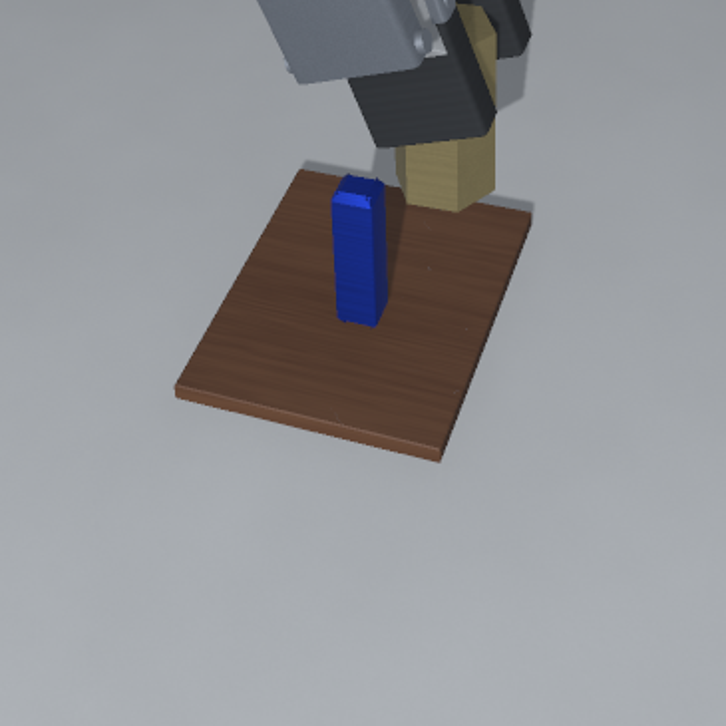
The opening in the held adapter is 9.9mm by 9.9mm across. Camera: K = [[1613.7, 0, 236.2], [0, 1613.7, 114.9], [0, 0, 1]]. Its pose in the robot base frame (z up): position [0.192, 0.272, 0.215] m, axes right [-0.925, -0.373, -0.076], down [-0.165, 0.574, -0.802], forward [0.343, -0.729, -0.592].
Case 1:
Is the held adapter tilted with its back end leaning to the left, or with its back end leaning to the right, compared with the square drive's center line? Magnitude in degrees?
0.8° left

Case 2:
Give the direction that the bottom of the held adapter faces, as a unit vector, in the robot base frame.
[-0.03, 0.04, -1.00]

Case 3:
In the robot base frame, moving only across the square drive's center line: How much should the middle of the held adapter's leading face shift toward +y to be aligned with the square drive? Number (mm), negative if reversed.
5

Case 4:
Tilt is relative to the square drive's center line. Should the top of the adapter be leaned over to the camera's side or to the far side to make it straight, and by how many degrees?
To the camera's side, 2.4 degrees.

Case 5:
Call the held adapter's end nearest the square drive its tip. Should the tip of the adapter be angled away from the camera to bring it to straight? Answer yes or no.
yes

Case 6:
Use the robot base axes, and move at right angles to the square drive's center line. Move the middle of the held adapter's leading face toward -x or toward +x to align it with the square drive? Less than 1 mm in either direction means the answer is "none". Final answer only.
+x

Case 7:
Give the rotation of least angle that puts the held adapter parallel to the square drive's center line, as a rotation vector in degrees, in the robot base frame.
[-2, -2, 0]

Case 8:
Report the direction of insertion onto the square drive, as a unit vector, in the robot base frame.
[0.00, 0.00, -1.00]

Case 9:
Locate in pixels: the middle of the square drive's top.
(357, 185)

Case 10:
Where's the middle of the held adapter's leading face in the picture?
(445, 182)

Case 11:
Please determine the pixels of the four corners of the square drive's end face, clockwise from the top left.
(346, 171), (380, 177), (369, 199), (334, 193)

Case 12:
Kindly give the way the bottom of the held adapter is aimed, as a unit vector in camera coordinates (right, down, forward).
[0.09, 0.83, 0.56]

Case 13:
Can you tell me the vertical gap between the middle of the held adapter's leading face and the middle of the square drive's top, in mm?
1

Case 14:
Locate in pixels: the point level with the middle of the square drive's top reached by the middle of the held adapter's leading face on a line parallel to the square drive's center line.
(445, 185)

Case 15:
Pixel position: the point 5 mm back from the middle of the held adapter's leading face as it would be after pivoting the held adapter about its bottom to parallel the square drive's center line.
(445, 164)
